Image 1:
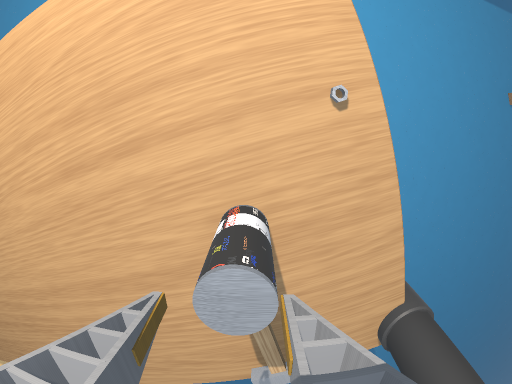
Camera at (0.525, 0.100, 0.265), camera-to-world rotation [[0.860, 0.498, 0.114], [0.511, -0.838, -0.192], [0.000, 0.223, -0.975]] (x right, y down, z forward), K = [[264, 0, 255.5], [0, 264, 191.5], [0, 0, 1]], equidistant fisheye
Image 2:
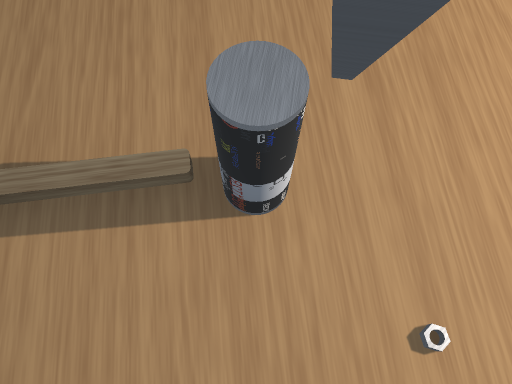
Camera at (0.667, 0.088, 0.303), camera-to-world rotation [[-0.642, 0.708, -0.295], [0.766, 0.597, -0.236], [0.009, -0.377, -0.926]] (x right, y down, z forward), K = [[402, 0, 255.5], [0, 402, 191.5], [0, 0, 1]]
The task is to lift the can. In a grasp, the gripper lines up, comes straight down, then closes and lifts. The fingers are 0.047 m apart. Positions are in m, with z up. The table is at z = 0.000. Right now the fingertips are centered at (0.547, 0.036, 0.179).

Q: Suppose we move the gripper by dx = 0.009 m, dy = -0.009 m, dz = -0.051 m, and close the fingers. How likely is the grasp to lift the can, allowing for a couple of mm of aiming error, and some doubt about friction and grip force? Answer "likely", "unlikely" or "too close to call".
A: unlikely

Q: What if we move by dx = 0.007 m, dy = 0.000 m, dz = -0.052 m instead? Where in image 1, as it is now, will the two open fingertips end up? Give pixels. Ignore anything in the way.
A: (203, 253) and (283, 253)

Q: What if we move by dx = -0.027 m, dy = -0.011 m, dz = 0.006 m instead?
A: (99, 292) and (205, 303)

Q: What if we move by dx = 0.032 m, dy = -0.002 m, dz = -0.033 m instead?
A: (236, 294) and (322, 291)

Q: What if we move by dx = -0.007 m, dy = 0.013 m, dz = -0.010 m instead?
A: (168, 258) and (280, 259)

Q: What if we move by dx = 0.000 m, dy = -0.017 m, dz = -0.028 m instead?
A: (170, 291) and (257, 293)

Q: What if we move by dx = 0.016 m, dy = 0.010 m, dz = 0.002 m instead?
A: (209, 305) and (327, 302)

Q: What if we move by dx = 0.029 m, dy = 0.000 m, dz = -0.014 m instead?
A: (230, 311) and (328, 307)

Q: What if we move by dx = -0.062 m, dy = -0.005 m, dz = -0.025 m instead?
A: (79, 216) and (157, 218)
